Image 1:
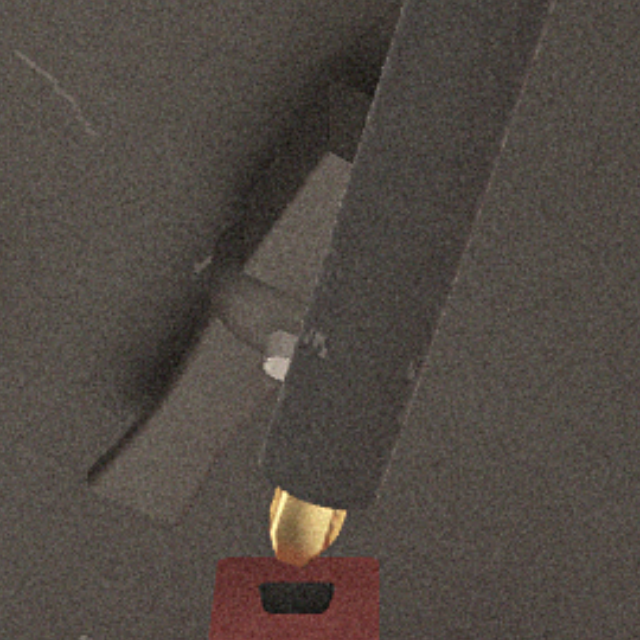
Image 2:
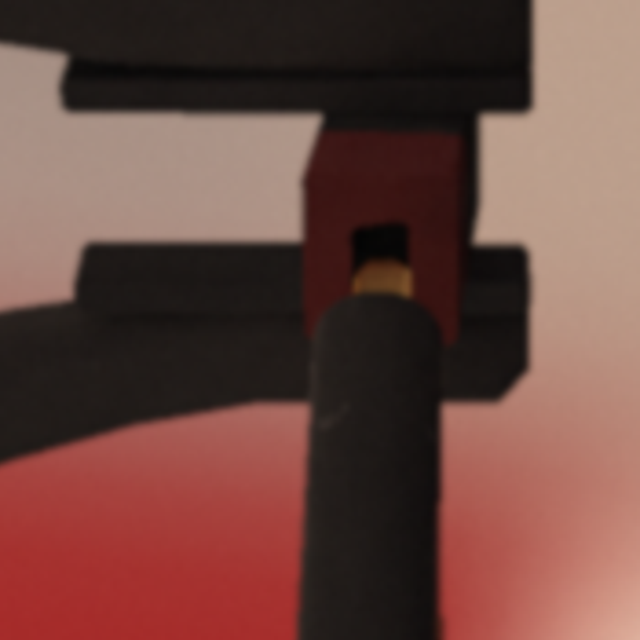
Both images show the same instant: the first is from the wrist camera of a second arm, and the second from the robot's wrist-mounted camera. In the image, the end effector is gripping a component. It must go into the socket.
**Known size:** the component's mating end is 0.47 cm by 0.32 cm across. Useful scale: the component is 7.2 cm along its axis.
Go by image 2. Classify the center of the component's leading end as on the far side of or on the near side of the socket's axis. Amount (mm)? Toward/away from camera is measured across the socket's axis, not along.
0.3 mm to the near side
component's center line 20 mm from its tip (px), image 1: [384, 284]
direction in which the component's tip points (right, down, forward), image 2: [-0.02, -0.76, 0.65]
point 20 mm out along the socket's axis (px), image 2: [346, 395]
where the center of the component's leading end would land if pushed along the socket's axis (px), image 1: [292, 594]
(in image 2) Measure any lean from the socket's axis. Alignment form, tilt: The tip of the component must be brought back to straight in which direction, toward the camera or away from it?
The tip must be brought back 16° away from the camera.
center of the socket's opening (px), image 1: [296, 597]
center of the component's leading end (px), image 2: [381, 274]
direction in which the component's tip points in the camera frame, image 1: [-0.30, 0.83, 0.46]
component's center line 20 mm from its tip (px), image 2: [372, 506]
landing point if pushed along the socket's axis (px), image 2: [385, 256]
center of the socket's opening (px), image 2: [380, 259]
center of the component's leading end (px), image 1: [291, 557]
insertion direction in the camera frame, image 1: [0.00, 0.84, 0.54]
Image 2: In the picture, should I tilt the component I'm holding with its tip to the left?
No
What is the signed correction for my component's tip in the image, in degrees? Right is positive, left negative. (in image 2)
7°
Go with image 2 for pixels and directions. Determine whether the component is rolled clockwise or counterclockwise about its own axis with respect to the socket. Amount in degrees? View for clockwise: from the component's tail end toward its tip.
9° clockwise
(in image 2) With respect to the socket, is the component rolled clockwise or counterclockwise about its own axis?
clockwise
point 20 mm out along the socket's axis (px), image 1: [288, 326]
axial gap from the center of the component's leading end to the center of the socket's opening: 2.9 mm
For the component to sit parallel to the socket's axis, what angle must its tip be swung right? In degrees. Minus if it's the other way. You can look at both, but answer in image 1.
17
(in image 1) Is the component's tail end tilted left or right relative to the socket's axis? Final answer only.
right
